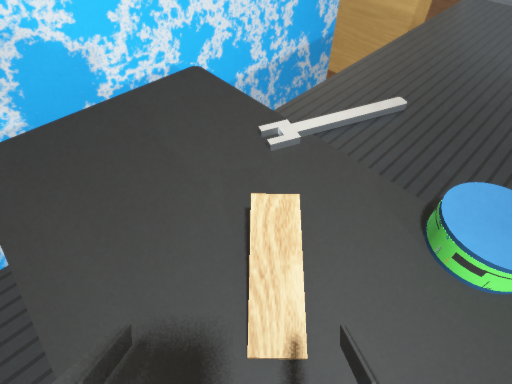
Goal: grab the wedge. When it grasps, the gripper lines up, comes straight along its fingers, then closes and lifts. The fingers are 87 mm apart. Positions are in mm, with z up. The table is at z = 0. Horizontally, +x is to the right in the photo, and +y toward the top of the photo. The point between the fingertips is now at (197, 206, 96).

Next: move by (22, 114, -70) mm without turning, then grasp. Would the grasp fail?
No.

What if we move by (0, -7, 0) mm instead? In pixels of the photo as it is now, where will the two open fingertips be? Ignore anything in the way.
(127, 353) and (343, 354)

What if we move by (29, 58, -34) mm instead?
(219, 254) and (359, 254)

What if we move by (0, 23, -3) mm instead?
(146, 285) and (330, 285)

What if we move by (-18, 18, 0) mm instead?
(103, 293) and (293, 293)
